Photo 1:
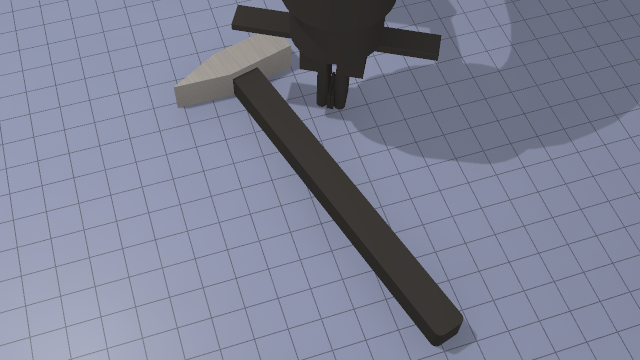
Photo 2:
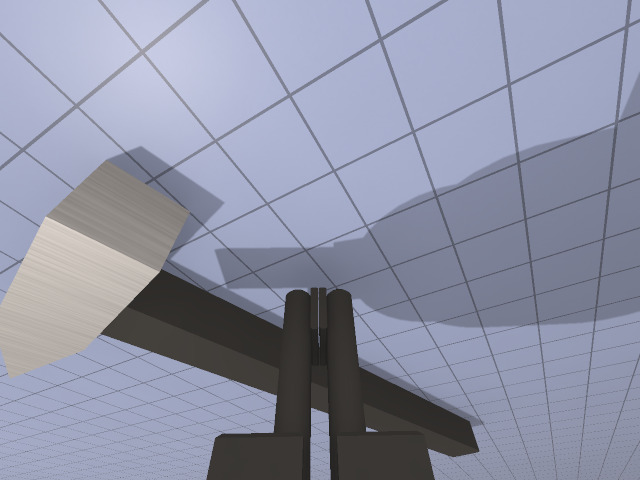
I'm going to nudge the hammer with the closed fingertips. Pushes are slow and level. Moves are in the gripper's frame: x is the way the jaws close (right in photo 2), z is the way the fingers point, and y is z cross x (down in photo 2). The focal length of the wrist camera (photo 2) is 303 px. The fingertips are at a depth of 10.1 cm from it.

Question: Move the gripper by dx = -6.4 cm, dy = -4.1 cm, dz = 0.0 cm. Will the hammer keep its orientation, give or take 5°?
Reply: No.
